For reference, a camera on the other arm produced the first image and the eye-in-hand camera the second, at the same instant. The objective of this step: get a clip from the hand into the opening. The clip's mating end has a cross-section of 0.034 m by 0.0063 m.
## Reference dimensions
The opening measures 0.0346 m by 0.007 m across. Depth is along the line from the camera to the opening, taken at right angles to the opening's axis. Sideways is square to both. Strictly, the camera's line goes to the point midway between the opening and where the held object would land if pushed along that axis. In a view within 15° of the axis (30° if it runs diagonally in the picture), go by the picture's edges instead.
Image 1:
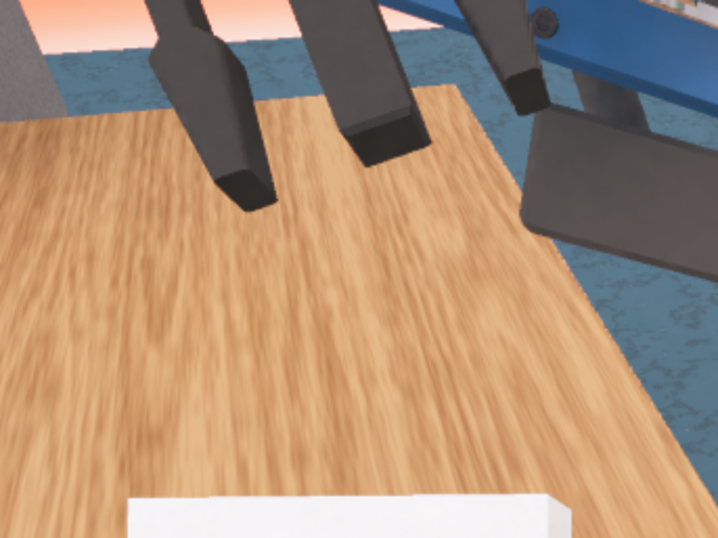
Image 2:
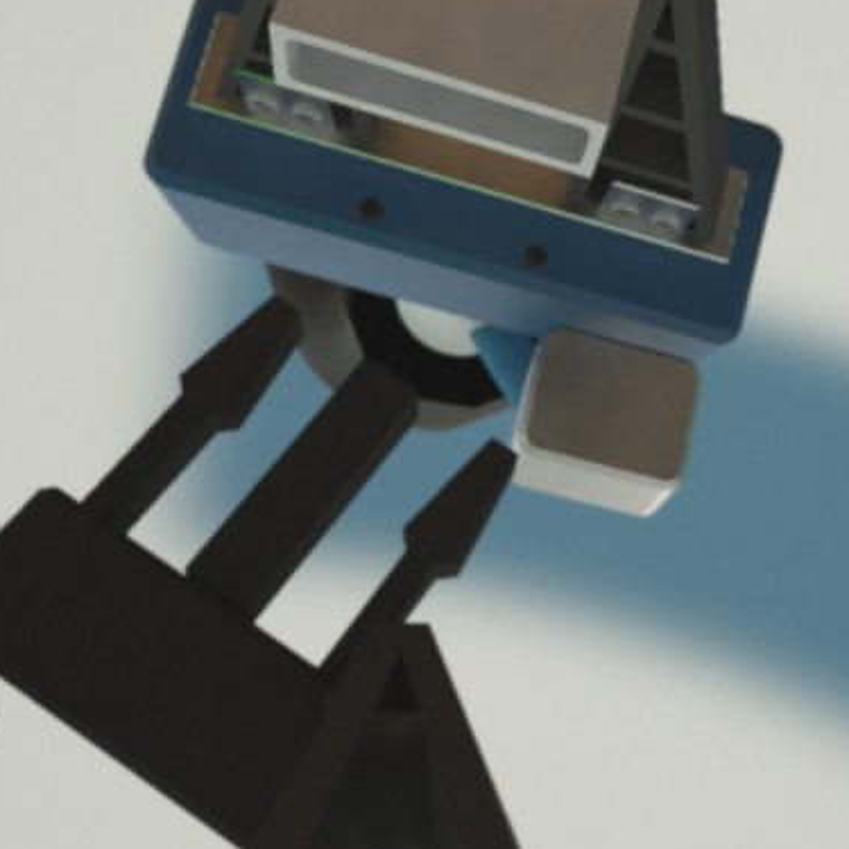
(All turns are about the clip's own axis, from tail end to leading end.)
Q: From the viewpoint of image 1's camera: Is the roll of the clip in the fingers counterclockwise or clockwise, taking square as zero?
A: counterclockwise

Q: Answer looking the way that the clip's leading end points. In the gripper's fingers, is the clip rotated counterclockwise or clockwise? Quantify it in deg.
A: clockwise, 12°

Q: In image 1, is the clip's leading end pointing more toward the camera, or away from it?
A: toward

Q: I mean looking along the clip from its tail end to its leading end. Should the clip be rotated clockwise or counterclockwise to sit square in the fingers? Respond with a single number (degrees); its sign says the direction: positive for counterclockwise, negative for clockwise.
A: 12
